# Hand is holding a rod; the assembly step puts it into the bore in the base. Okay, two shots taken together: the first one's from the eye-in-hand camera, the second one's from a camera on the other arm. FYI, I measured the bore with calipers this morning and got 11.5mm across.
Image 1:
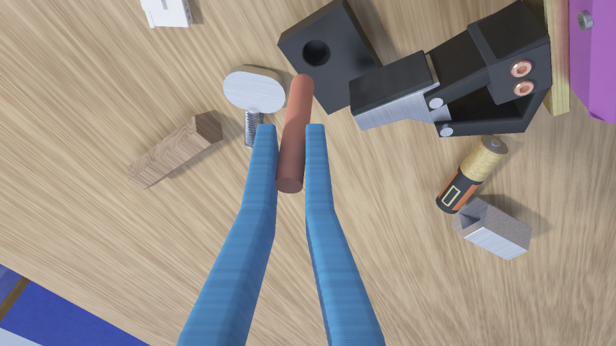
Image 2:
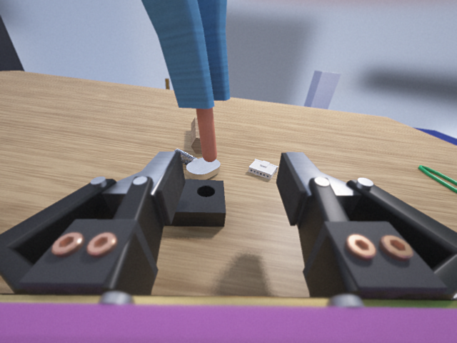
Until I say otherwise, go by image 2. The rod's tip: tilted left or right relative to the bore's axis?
Right

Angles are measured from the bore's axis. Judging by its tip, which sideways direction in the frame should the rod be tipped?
Left

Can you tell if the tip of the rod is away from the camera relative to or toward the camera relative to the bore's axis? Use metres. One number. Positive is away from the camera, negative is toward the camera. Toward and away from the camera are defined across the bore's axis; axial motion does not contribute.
+0.0021

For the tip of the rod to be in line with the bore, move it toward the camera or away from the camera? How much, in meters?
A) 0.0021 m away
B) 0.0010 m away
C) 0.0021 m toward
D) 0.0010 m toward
C

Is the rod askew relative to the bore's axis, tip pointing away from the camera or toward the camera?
Toward

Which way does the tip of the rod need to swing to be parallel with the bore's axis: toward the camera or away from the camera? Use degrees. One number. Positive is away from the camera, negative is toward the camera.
+4

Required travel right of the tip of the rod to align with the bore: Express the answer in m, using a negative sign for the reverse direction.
-0.0019

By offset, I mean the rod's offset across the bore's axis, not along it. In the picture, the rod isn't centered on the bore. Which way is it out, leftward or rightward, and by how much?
Rightward, 1.9 mm
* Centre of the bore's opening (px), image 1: [316, 54]
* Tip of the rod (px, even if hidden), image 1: [303, 78]
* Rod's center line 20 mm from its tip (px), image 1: [298, 116]
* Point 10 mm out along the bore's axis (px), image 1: [313, 66]
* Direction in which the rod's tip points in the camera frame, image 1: [0.08, -0.81, 0.58]
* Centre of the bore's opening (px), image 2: [206, 190]
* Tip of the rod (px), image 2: [210, 161]
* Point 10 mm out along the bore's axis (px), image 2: [206, 177]
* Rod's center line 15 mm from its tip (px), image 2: [207, 136]
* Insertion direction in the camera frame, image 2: [-0.10, 0.84, 0.53]
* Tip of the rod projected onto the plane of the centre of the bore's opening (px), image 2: [209, 188]
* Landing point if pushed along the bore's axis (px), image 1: [309, 52]
